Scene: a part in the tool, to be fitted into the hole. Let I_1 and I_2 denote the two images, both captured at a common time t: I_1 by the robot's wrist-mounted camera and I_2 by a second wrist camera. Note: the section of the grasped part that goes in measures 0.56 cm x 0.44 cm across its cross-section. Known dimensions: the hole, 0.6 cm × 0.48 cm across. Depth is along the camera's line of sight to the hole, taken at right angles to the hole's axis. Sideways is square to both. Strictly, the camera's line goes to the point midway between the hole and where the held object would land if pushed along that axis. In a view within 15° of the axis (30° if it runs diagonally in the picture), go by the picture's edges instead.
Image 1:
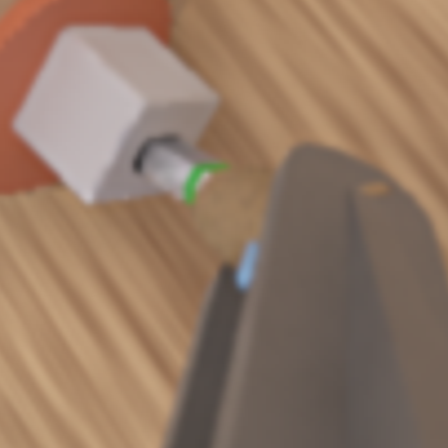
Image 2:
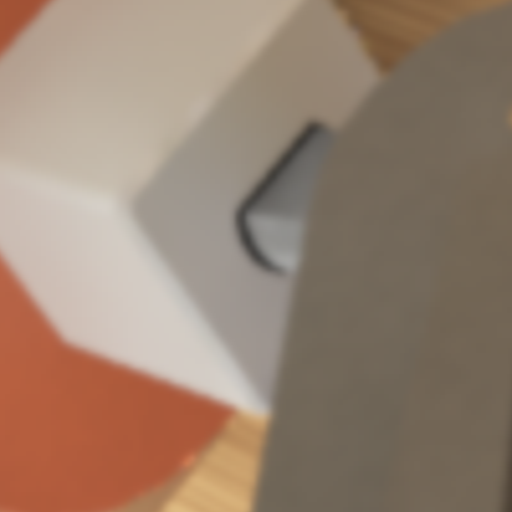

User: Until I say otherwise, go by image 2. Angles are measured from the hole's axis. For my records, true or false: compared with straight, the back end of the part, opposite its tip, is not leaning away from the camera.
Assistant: True

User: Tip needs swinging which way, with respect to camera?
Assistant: Toward the camera.

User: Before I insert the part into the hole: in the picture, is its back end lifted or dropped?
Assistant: Lifted
